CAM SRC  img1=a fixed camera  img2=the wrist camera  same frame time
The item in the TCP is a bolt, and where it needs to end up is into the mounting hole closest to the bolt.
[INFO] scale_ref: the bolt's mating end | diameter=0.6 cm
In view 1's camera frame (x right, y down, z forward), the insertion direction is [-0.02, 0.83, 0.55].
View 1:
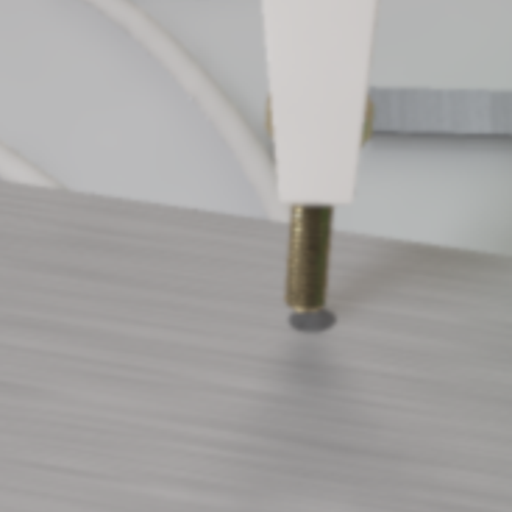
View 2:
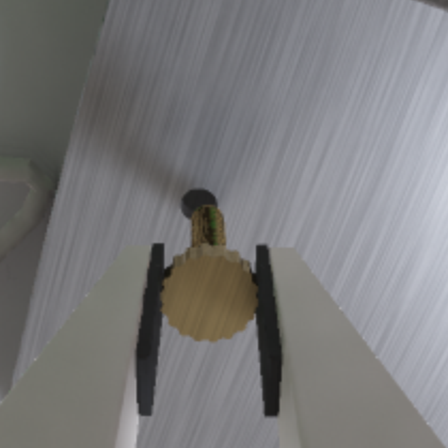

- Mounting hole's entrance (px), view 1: (312, 319)
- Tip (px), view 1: (305, 302)
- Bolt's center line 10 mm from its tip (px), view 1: (310, 240)
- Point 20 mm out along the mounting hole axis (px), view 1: (310, 194)
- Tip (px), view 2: (207, 219)
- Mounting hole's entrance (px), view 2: (198, 205)
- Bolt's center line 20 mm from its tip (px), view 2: (208, 266)
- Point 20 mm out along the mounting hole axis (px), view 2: (196, 258)
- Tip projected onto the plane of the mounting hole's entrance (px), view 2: (208, 210)
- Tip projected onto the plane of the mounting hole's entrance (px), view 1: (305, 326)
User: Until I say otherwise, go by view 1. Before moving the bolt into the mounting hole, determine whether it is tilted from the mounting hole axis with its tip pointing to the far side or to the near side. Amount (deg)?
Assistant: 1° to the far side
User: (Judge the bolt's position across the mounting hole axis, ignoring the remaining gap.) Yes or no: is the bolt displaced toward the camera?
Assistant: Yes
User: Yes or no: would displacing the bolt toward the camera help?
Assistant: No
